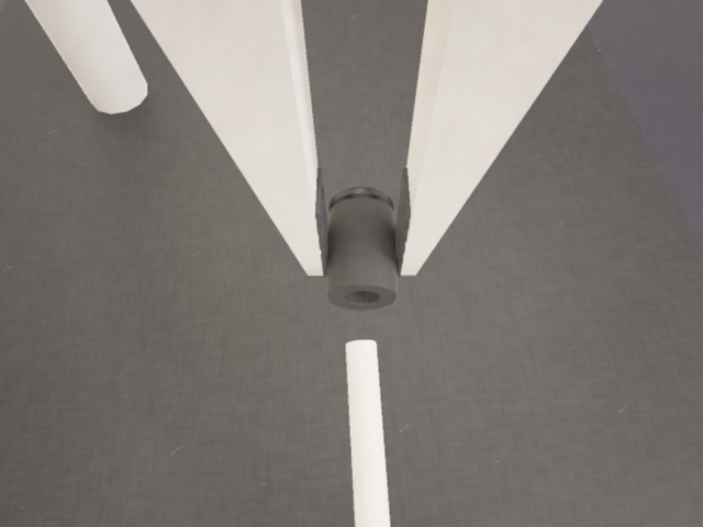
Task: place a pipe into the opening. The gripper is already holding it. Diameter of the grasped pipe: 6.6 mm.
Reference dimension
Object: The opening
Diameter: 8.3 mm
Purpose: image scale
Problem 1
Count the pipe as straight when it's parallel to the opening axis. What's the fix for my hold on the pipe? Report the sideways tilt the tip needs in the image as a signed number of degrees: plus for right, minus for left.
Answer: 3°

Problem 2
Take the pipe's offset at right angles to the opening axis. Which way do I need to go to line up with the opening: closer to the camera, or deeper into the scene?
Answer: Deeper into the scene.

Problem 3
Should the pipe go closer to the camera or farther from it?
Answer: Farther

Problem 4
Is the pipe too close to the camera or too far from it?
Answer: Too close

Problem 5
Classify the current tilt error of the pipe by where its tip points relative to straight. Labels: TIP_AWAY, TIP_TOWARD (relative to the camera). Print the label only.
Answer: TIP_TOWARD

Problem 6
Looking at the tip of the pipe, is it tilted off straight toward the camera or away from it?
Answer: Toward

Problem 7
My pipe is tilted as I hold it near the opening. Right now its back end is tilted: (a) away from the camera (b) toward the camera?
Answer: a
